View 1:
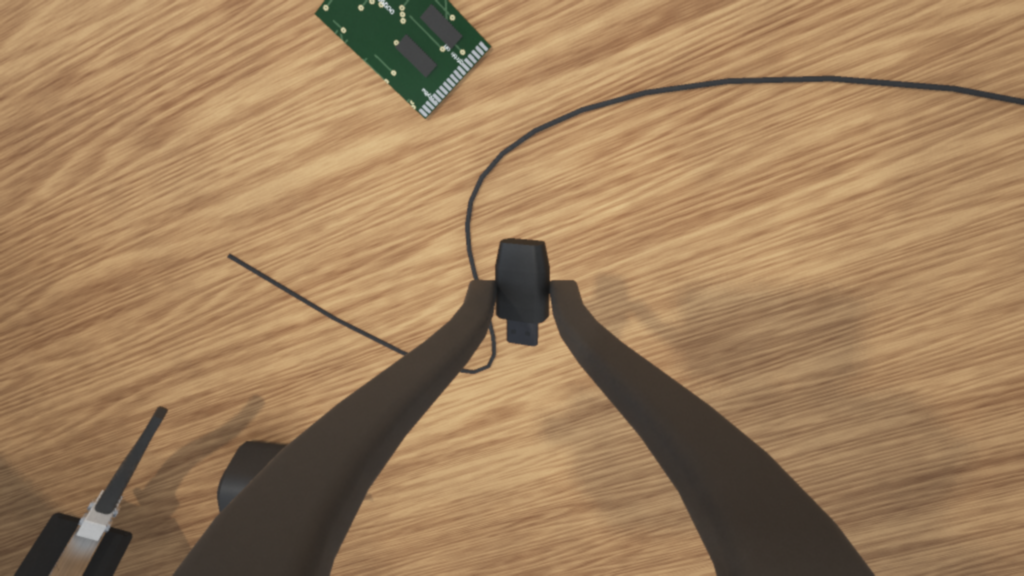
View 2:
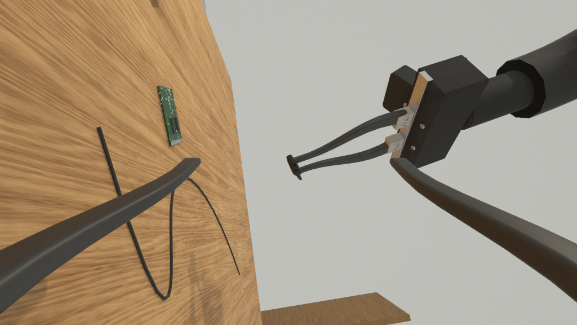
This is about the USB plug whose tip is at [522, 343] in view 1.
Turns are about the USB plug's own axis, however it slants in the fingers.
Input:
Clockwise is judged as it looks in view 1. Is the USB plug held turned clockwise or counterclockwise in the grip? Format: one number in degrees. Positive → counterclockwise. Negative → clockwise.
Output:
-21

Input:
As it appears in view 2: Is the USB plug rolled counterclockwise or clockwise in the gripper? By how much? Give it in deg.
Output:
counterclockwise, 21°

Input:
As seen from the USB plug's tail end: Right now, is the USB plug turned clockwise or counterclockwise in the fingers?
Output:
clockwise

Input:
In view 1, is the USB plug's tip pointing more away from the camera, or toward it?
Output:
away
